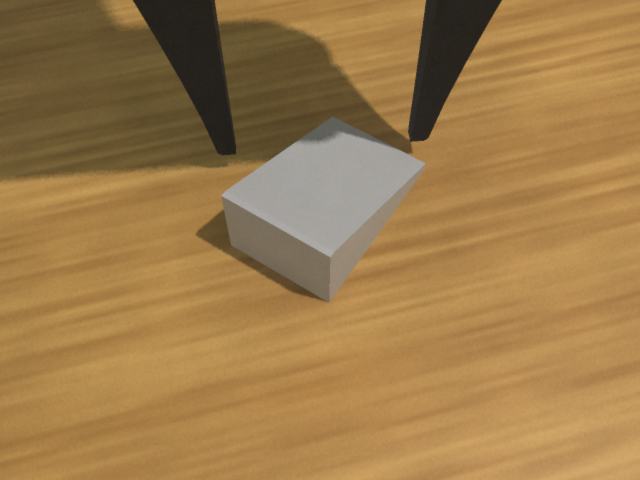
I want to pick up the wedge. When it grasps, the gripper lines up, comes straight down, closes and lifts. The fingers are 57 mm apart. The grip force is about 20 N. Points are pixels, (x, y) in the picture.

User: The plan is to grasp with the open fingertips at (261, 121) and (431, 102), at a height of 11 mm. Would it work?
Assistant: No
